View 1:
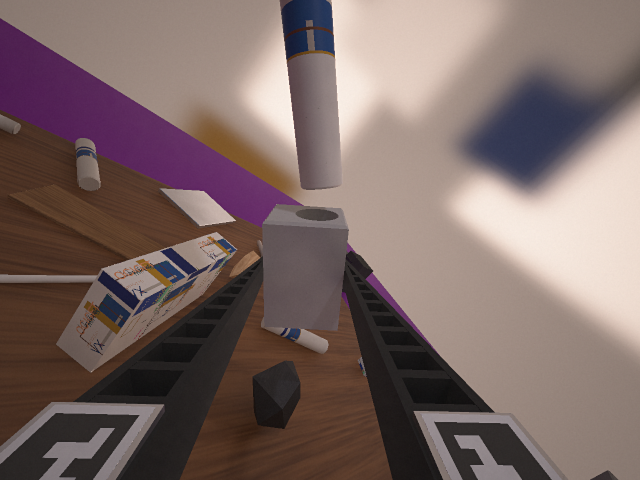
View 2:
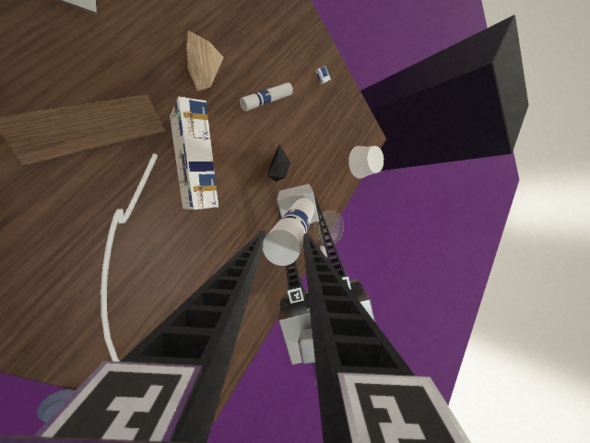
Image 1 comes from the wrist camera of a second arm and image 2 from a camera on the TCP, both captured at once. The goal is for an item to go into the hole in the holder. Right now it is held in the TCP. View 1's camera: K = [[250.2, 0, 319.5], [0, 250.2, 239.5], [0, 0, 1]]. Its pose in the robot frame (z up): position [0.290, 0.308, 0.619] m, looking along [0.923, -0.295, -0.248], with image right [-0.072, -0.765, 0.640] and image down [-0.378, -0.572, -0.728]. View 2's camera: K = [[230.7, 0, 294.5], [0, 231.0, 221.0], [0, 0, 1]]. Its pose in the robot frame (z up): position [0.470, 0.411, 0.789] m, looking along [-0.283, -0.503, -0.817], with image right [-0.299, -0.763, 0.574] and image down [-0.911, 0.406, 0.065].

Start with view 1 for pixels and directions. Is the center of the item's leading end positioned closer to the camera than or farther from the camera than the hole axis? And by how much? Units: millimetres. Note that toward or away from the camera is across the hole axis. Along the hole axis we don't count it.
4.6 mm farther
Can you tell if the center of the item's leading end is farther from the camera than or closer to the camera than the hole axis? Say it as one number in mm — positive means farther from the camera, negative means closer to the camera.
+4.6
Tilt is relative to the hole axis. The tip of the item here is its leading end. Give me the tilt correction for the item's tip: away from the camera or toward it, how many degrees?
Away from the camera, 3°
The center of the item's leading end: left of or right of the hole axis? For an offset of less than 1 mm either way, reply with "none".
Right
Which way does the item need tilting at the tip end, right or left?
Left
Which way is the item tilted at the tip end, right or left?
Right
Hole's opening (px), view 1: [317, 214]
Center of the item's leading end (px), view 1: [321, 187]
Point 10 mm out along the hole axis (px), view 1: [318, 194]
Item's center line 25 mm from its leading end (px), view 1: [317, 132]
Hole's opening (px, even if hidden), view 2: [302, 210]
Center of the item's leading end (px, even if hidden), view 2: [303, 208]
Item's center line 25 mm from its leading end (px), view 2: [300, 214]
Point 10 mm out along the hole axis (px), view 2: [303, 212]
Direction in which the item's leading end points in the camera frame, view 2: [0.15, -0.26, 0.95]
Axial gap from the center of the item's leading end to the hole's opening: 12.9 mm
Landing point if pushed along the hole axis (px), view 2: [303, 205]
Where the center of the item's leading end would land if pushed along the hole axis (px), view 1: [320, 212]
